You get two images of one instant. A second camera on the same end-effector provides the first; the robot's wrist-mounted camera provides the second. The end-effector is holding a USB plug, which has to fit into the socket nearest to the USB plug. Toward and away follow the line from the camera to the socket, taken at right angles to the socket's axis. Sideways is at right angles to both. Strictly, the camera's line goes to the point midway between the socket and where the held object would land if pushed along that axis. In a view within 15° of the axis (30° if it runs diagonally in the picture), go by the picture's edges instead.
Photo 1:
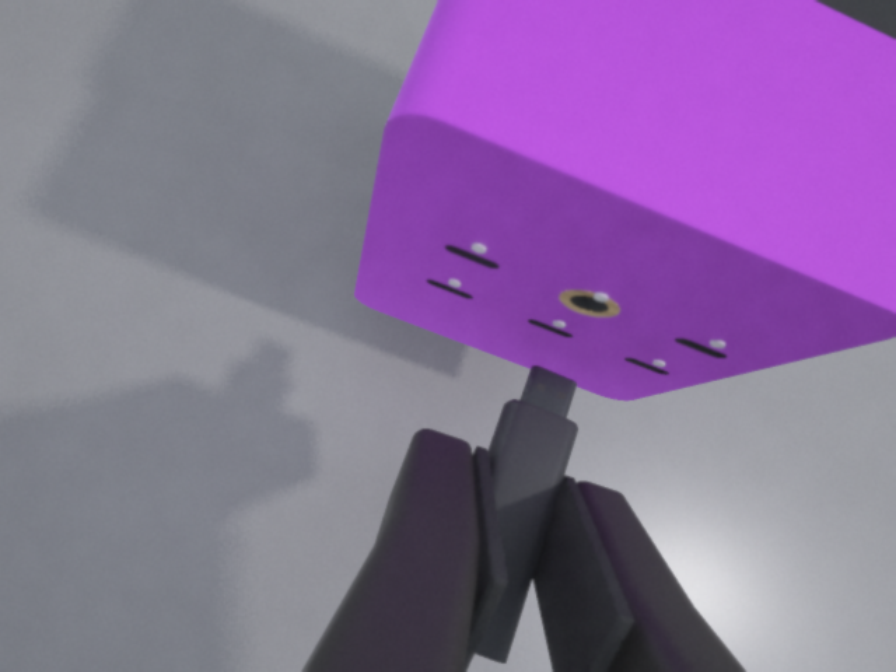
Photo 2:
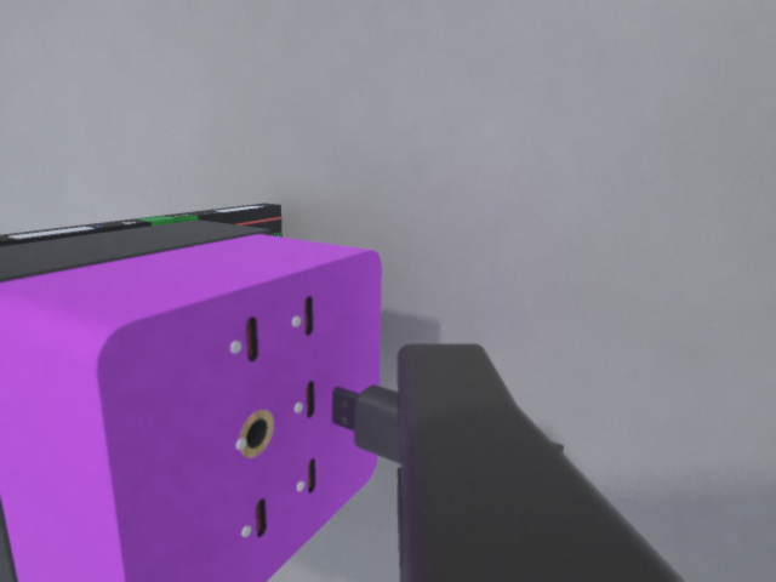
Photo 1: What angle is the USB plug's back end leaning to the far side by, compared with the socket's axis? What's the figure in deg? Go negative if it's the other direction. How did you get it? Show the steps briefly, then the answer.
If it were straight, the USB plug would be seen about 75° from end-on
It's seen about 74° from end-on
Its back end leans 75 - 74 = 1° to the near side, so its tip points to the far side
So: -1
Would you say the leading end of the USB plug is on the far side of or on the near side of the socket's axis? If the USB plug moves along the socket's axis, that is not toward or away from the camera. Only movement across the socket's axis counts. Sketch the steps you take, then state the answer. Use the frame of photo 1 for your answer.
Photo 1: tip at (554, 374), socket at (550, 328)
Photo 2: tip at (334, 404), socket at (310, 399)
Let g be the gap along the axis, d the offset away from photo 1's camera, and s the offset to the right in photo 1
s ≈ 2.9 mm
In photo 1 it looks 7.1 mm out along the axis: 0.94 g + 0.33 d = 7.1
In photo 2 it looks -0.5 mm across the axis (down is positive): -0.77 d - 0.64 s = -0.5
Solving: g = 8.2 mm, d = -1.8 mm
So: Near side
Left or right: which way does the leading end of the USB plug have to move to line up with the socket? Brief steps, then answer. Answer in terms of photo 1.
Tip at (554, 374), socket at (550, 328)
Gap along the axis ≈ 8.2 mm
Pushed straight in, it lands at (567, 329)
Its miss has a component of 16.9 px right
Scale that way ≈ 5.89 px/mm
Offset = 16.9 / 5.89 = 2.9 mm
So: Left
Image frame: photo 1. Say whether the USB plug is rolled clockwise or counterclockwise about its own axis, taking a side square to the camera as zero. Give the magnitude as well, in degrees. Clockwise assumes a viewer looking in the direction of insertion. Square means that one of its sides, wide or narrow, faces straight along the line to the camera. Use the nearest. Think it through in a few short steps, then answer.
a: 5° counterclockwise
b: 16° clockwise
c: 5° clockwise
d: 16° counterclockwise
Across its tip, its midline runs from (532, 364) to (576, 383)
Square to the camera, that would run from (531, 366) to (578, 382)
So it's rolled about 16° clockwise
So: b
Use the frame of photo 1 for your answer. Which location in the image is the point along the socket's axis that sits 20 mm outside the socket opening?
(517, 438)
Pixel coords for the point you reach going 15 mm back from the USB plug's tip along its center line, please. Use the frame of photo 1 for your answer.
(526, 459)
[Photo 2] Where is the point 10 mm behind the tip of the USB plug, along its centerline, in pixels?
(377, 419)
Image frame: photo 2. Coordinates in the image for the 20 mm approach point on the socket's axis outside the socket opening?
(391, 425)
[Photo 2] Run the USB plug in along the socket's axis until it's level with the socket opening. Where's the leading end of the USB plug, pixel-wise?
(302, 394)
